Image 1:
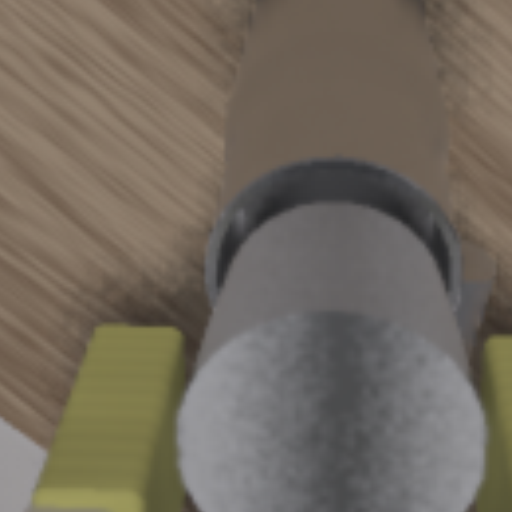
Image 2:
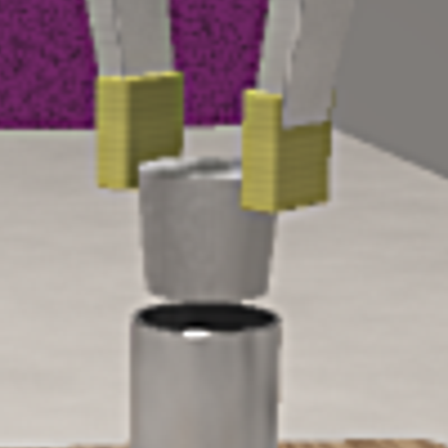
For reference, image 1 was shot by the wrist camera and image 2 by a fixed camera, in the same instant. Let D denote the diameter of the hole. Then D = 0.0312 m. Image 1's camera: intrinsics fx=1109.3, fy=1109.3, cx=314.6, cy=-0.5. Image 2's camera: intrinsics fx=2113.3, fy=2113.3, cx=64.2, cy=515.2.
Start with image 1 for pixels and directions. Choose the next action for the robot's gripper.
It's lined up and straight, so push it straight in.
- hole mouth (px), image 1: (333, 276)
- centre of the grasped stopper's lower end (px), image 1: (333, 300)
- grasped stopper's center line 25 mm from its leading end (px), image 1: (331, 431)
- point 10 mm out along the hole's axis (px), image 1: (332, 319)
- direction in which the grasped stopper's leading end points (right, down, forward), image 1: [0.03, -0.29, 0.96]
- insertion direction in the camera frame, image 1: [0.03, -0.29, 0.96]
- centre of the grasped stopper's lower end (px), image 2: (206, 289)
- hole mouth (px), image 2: (206, 316)
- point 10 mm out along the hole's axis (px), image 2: (207, 273)
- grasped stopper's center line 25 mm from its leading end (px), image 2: (209, 179)
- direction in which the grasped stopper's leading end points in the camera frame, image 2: [-0.01, 0.95, 0.31]
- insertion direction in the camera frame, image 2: [-0.01, 0.95, 0.31]
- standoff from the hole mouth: 0.62 cm
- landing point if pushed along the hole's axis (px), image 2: (205, 316)
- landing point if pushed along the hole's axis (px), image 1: (334, 274)
